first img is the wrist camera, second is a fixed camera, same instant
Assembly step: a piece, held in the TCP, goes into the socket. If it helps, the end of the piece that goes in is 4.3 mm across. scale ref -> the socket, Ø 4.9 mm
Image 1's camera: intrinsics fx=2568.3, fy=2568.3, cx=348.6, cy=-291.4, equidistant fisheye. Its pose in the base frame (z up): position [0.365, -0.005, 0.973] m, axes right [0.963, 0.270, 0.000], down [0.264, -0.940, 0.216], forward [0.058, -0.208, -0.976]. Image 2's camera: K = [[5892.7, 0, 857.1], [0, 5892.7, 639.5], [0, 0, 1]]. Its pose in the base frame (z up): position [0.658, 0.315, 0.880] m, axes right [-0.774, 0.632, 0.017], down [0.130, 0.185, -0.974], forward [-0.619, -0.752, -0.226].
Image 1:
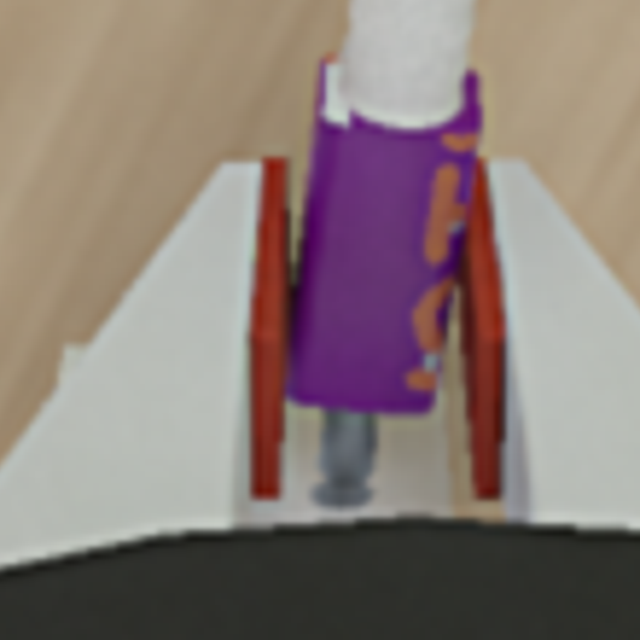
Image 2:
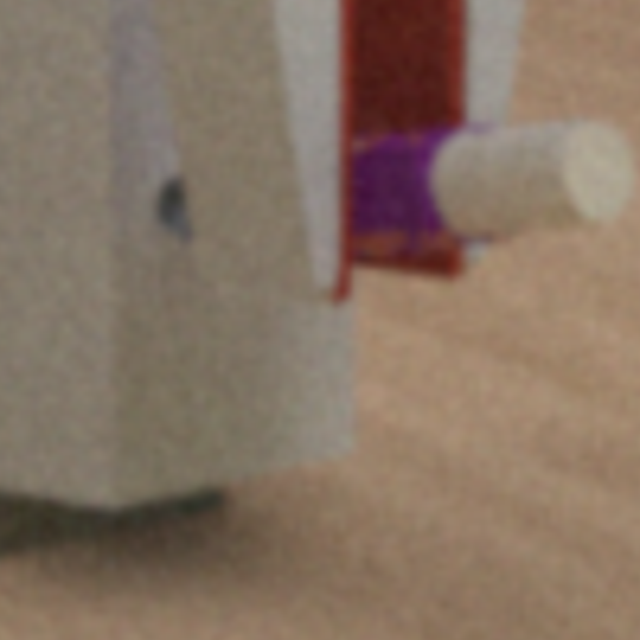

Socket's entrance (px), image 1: (341, 494)
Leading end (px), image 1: (345, 468)
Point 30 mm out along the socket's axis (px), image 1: (340, 130)
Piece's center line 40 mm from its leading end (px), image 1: (411, 18)
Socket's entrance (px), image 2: (176, 205)
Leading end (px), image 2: (190, 216)
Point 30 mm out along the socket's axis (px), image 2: (455, 242)
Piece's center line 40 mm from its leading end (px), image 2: (524, 179)
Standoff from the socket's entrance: 0.18 cm
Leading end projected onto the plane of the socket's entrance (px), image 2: (174, 214)
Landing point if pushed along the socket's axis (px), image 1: (345, 489)
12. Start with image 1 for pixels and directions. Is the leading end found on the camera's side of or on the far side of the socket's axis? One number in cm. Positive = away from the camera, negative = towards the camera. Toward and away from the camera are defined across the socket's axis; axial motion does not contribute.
0.07
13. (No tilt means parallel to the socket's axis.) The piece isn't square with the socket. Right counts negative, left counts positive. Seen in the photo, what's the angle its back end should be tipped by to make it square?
6°
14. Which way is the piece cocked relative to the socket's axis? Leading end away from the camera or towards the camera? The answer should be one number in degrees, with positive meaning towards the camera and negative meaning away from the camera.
-11
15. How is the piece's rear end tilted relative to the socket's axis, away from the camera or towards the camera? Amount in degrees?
Towards, 11°
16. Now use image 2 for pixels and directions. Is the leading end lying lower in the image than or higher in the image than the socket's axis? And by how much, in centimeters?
Lower, 0.08 cm
